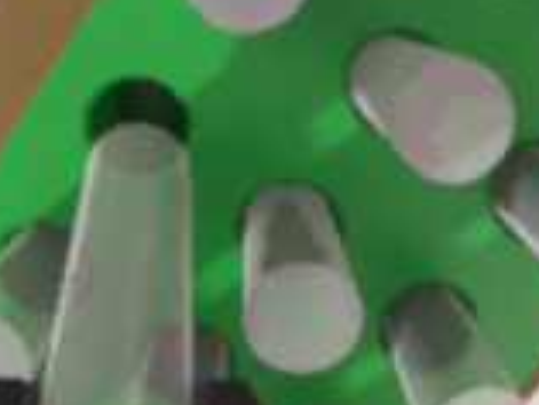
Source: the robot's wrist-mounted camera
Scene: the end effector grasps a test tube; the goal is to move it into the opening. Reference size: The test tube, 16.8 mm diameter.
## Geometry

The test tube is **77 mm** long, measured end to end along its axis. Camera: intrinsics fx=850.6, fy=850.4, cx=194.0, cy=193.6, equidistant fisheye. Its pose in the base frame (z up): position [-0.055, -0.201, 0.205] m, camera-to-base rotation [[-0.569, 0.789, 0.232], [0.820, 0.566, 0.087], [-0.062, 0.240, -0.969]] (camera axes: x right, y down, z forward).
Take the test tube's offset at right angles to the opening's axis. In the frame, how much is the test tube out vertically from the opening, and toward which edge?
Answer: 4.2 mm, toward the bottom edge

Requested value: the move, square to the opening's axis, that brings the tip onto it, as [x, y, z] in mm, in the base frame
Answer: [-2.3, -4.1, 0.0]

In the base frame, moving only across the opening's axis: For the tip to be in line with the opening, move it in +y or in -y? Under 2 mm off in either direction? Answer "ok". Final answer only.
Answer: -y

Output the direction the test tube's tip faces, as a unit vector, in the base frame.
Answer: [-0.18, -0.21, -0.96]

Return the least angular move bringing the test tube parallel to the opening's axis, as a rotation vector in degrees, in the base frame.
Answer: [12, -10, 0]

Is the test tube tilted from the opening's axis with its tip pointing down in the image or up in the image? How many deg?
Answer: up, 15.5 degrees

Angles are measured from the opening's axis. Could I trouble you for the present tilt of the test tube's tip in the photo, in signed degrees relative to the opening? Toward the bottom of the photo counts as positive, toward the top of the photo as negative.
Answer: -15.5°

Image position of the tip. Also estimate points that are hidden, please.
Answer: (139, 166)

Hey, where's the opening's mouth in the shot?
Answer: (138, 127)

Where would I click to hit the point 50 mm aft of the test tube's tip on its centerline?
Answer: (120, 362)

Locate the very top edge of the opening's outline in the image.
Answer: (137, 77)

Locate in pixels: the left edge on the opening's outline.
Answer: (87, 127)

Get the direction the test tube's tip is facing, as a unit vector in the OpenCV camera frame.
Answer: [-0.01, -0.49, 0.87]

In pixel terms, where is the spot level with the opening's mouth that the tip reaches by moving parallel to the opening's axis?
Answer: (149, 150)

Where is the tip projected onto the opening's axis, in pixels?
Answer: (127, 141)

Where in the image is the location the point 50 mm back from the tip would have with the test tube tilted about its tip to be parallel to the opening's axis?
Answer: (83, 260)
